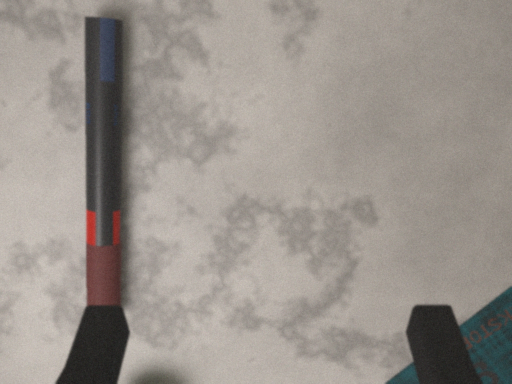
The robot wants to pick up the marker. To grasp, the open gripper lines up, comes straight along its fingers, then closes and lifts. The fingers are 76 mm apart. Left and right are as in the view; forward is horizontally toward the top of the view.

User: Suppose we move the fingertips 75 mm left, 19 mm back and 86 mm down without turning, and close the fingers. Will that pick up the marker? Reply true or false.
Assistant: false
